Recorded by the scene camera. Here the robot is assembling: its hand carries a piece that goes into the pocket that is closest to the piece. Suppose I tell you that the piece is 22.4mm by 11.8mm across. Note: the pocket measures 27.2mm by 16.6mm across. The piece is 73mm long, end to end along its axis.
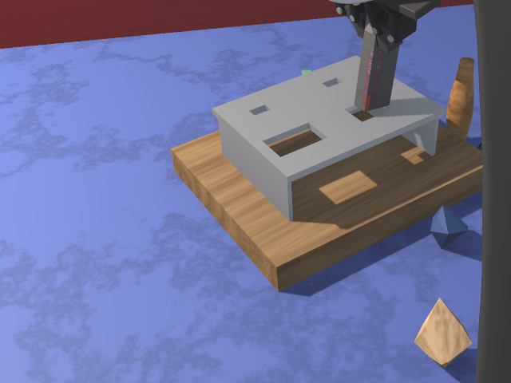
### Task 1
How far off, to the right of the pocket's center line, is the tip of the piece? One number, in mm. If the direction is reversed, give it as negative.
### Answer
0.6

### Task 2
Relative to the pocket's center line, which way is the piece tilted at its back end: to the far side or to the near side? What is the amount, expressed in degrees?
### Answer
5 deg to the far side

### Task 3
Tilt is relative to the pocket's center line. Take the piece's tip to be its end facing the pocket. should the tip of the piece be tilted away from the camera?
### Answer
yes

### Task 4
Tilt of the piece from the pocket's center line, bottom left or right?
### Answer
left

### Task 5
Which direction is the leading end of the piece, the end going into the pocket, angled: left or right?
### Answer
left
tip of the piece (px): (371, 105)
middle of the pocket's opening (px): (370, 108)
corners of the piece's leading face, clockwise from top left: (355, 105), (378, 99), (387, 105), (364, 111)
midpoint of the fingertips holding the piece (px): (379, 39)
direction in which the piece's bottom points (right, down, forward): [-0.04, 0.82, 0.58]
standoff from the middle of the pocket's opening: 2.9 mm
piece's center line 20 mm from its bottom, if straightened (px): (372, 80)
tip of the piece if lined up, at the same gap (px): (370, 104)
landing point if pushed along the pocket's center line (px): (371, 109)
